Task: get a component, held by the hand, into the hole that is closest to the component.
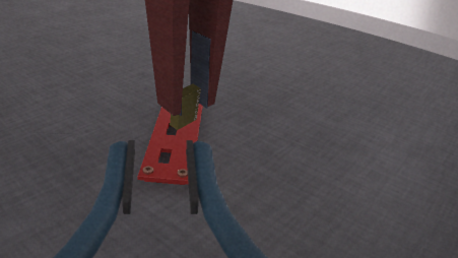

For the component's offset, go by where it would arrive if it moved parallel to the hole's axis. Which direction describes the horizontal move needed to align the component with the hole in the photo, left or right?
Left
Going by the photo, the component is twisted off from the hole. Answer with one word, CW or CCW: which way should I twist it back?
CCW
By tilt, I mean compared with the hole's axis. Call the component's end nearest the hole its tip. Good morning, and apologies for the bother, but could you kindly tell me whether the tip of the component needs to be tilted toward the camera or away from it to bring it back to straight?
Toward
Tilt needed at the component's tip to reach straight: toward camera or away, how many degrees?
Toward, 11°
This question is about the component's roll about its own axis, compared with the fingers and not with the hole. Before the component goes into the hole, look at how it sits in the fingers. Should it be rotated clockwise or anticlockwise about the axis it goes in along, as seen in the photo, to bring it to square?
It should be rotated clockwise.
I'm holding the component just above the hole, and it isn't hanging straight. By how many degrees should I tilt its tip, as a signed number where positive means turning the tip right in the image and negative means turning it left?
4°
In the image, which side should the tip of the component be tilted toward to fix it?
Right
